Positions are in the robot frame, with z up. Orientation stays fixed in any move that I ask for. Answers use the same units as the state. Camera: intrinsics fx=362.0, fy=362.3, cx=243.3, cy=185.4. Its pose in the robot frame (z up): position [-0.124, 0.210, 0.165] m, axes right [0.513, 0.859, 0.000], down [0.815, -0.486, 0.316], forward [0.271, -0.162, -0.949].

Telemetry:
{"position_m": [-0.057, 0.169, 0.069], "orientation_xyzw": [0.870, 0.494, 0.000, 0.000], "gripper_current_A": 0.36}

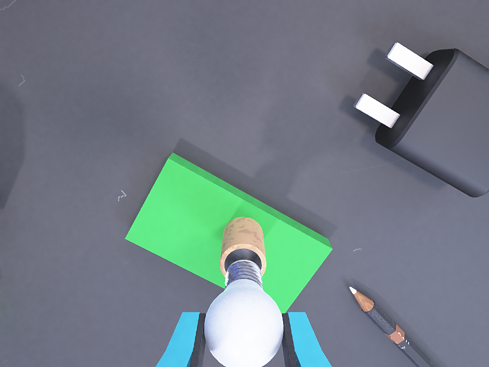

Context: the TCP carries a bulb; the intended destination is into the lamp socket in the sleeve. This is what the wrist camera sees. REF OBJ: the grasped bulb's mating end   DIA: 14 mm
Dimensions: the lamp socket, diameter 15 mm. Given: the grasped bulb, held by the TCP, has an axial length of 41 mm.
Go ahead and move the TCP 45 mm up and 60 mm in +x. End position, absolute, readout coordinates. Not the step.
[0.003, 0.169, 0.114]

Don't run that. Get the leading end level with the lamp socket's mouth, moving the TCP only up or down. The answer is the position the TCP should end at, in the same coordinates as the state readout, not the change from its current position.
[-0.057, 0.169, 0.063]
